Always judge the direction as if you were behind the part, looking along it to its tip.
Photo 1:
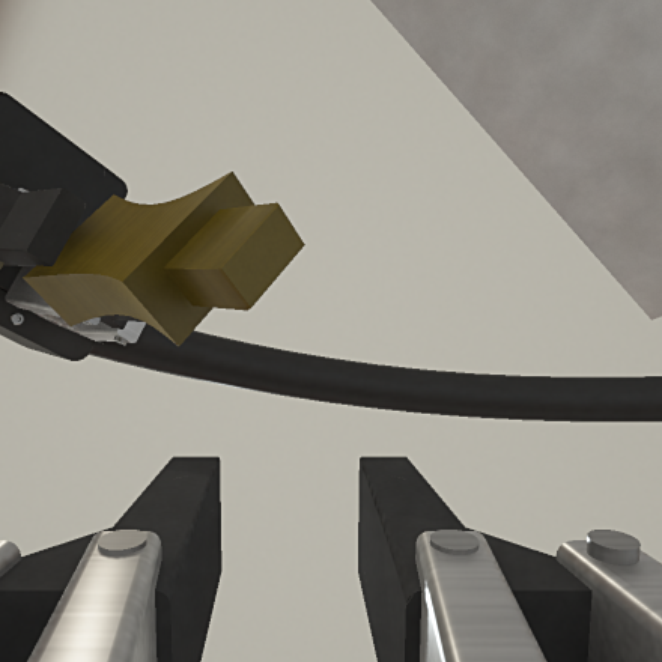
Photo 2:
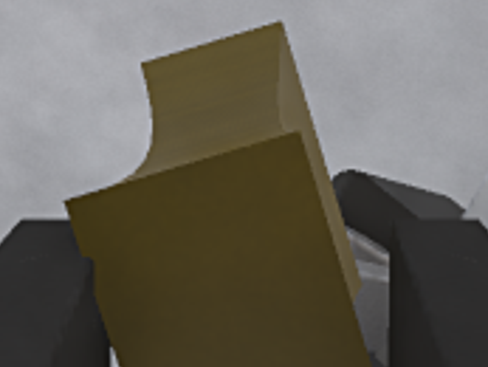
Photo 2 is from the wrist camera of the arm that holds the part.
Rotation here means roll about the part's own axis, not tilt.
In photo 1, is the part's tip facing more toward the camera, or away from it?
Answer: toward
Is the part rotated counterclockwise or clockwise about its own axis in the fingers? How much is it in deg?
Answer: counterclockwise, 17 degrees
